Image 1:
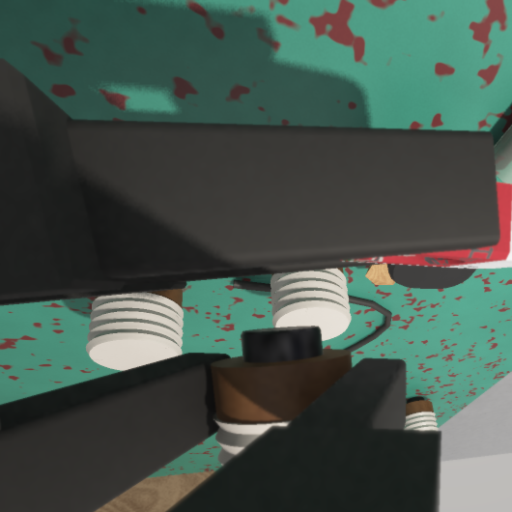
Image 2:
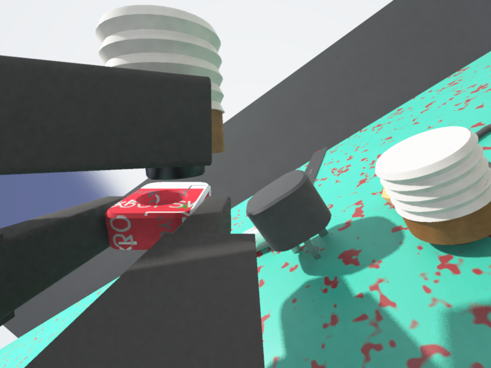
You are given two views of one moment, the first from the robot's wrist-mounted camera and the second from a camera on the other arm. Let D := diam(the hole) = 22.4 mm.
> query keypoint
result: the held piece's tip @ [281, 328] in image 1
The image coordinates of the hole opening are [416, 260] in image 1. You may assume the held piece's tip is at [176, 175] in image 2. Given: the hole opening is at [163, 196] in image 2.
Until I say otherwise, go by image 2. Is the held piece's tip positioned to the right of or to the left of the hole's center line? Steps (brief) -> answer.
Tip at [176, 175], hole at [163, 196]
Gap along the axis ≈ 18.3 mm
Pushed straight in, it lands at [181, 223]
Its miss has a component of 15.0 px right
Scale that way ≈ 2.45 px/mm
Offset = 15.0 / 2.45 = 6.1 mm
Answer: right
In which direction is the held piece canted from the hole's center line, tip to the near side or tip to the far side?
near side
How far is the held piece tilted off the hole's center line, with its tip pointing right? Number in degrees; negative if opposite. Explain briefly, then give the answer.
Tip at [176, 175]
30 mm back along its center line: [167, 83]
If it were straight, that would be at [168, 82]
The difference has a component of 1.4 px left
At about 3.32 px/mm, that's 1.4 / 3.32 = 0.4 mm
Its back end leans asin(0.4 / 30) = 1° that way, so its tip points right
Answer: +1
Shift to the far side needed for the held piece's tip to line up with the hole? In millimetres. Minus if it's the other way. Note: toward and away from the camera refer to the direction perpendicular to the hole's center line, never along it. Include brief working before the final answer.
Image 2: tip at [176, 175], hole at [163, 196]
Image 1: tip at [281, 328], hole at [416, 260]
Let g be the gap along the axis, d the offset away from image 2's camera, and s the offset to the right in image 2
s ≈ 6.1 mm
In image 2 it looks 7.0 mm out along the axis: 0.95 g + 0.3 d - 0.01 s = 7.0
In image 1 it looks -34.5 mm across the axis (right is positive): 1.0 d + 0.02 s = -34.5
Solving: g = 18.4 mm, d = -34.6 mm
Answer: +34.6
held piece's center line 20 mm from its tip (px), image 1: [288, 403]
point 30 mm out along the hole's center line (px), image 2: [156, 135]
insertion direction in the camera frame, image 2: [0.00, 0.96, 0.27]
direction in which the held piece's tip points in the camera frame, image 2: [0.04, 0.98, 0.20]
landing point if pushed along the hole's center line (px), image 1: [280, 257]
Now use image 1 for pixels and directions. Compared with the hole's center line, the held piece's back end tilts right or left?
right
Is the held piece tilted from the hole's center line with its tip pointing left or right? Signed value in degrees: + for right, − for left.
-5
